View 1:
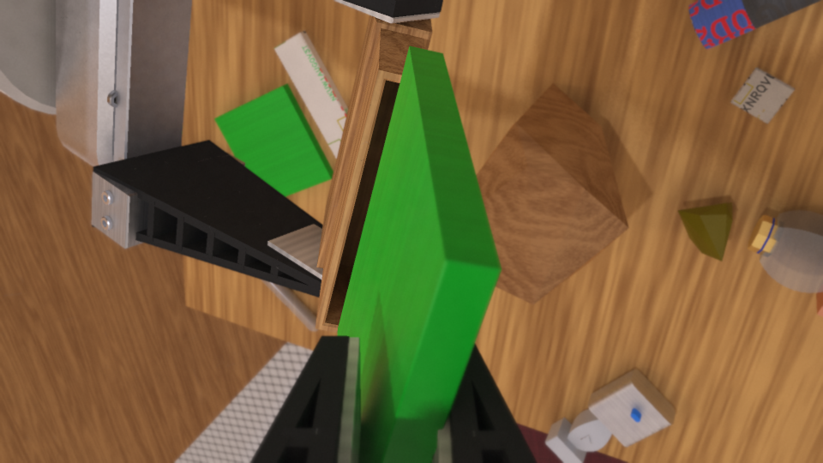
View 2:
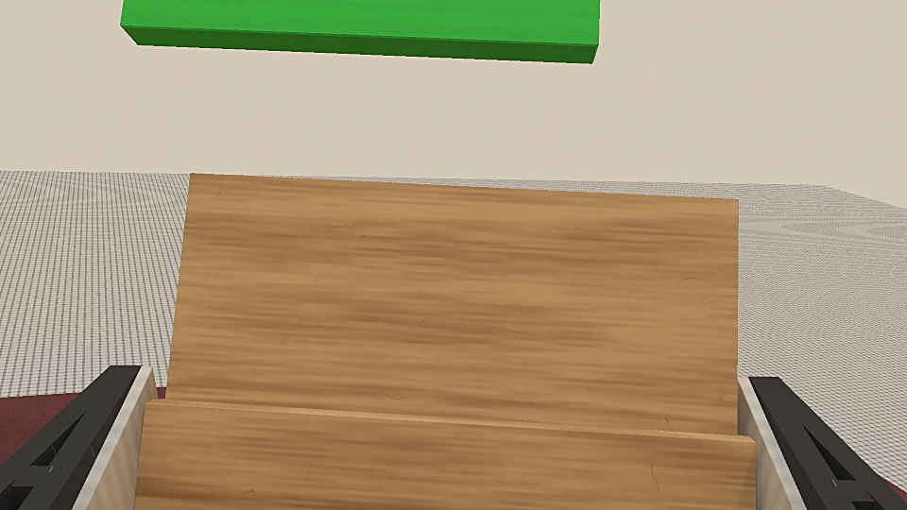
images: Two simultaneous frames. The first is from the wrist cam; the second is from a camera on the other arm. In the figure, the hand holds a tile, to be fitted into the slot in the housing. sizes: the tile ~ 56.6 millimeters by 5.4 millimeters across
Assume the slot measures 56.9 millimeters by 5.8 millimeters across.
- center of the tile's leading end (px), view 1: (385, 203)
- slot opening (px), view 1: (366, 215)
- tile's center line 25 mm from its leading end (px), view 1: (390, 288)
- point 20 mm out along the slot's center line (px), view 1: (363, 272)
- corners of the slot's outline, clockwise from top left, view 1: (385, 80), (416, 88), (350, 329), (324, 324)
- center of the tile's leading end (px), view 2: (359, 46)
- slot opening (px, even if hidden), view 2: (461, 195)
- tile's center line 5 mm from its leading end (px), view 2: (362, 7)
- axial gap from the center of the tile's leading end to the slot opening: 18 mm
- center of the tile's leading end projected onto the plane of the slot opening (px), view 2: (347, 191)
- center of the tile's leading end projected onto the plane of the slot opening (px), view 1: (386, 158)
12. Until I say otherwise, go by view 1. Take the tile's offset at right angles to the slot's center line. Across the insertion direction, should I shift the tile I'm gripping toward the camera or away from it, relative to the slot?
I should shift it away from the camera.
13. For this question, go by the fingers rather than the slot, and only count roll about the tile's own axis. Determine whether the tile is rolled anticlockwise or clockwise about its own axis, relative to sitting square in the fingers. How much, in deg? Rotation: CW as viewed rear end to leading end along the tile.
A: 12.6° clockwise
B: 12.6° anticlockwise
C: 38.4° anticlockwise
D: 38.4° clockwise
A
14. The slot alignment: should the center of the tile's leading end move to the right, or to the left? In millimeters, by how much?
left, 3 mm
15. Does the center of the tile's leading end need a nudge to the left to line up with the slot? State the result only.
yes
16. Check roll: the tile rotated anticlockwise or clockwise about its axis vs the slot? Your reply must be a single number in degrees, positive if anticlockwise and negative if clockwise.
0.4
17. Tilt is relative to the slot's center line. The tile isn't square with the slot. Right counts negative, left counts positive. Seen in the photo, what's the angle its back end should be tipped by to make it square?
2.2°
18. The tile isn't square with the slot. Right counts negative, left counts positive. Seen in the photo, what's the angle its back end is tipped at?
-2.2°
